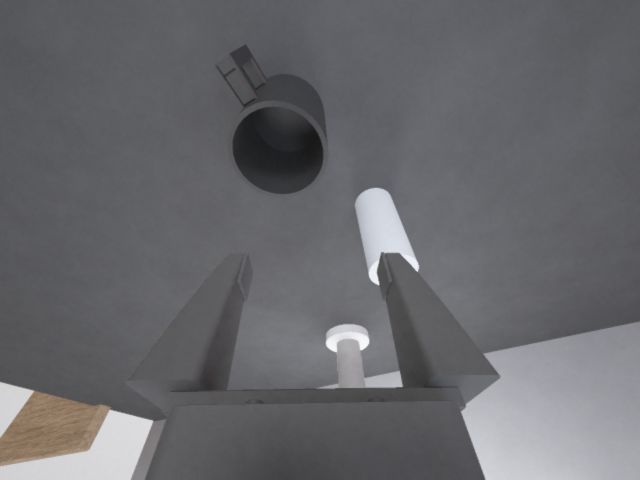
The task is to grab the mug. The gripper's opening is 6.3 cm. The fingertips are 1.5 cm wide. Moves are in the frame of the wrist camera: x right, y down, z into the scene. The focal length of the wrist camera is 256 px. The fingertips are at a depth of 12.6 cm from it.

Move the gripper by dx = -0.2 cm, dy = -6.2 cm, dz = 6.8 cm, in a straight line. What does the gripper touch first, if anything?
Nothing
